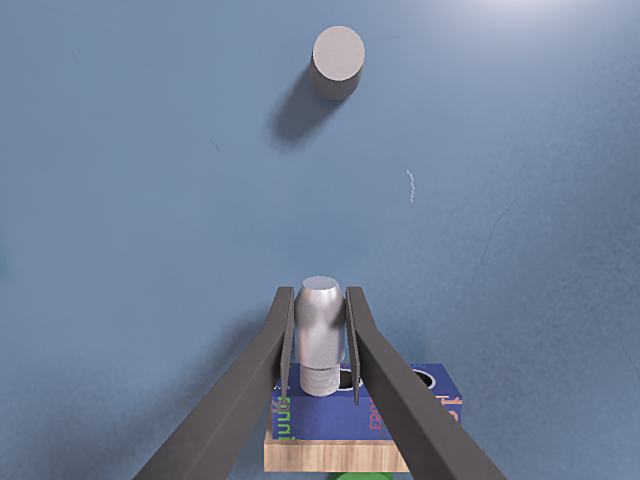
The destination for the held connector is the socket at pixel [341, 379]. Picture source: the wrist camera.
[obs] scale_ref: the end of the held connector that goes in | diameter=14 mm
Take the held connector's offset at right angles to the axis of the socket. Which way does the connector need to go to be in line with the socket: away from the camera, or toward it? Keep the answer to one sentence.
It needs to go away from the camera.
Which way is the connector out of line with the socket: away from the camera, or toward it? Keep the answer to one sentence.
It is out of line toward the camera.
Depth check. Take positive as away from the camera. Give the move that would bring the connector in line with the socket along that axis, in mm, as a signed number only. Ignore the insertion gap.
+10.3
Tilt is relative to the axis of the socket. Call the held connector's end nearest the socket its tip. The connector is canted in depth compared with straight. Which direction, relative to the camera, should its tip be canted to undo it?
Toward the camera
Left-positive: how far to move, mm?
-7.9 mm
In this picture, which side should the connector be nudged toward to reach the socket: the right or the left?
It should be nudged toward the right.
